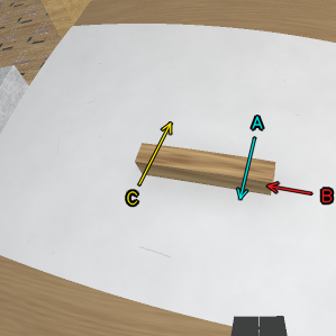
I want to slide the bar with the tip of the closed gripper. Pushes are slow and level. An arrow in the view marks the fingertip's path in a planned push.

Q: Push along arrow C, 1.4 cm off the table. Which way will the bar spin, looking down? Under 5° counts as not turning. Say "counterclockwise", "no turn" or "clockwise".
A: clockwise
